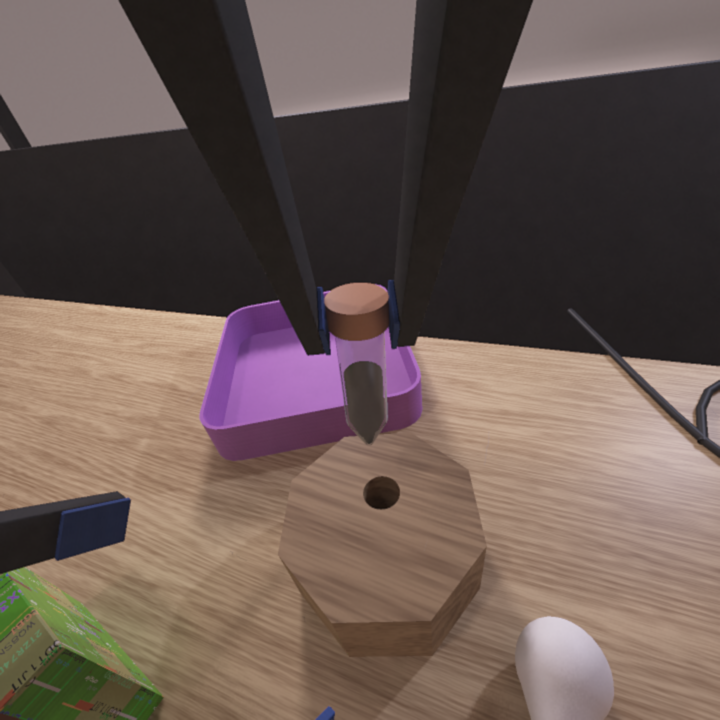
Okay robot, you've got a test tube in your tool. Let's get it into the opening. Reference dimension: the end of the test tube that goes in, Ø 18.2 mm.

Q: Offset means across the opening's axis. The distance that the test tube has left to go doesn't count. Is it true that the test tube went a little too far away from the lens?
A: Yes
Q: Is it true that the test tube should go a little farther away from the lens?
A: No
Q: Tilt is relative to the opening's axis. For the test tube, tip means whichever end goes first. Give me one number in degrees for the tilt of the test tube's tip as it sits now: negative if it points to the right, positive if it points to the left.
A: +4°
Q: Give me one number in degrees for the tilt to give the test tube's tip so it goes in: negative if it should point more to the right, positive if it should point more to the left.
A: -4°
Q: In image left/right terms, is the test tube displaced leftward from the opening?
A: Yes
